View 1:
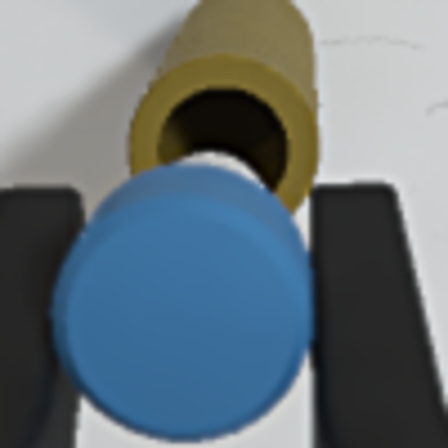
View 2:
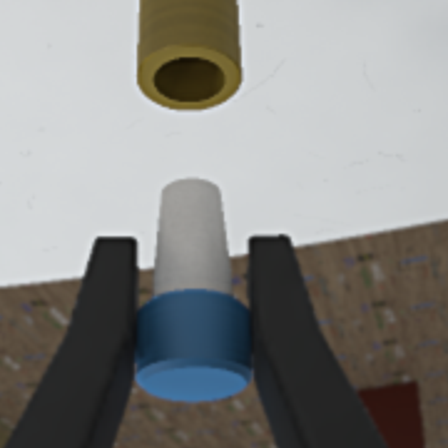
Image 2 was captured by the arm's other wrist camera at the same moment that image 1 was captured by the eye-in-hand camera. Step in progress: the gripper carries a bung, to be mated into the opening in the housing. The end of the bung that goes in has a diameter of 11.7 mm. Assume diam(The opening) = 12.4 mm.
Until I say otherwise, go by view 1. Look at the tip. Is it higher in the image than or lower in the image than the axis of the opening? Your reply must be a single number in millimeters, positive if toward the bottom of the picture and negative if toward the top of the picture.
0.1

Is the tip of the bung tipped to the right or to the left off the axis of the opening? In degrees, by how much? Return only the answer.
0°

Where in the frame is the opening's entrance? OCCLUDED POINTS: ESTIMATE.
[223, 151]

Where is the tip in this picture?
[209, 210]

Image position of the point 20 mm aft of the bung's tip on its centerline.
[192, 276]

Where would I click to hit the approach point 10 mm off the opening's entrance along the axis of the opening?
[218, 174]

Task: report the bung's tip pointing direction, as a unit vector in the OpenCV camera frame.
[0.00, -0.24, 0.97]

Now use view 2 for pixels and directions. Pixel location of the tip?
[190, 194]

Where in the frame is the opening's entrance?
[189, 80]

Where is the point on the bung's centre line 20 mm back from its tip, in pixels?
[193, 310]

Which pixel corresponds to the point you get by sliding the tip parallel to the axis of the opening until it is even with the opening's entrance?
[189, 80]

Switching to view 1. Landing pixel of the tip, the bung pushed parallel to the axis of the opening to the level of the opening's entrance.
[222, 151]
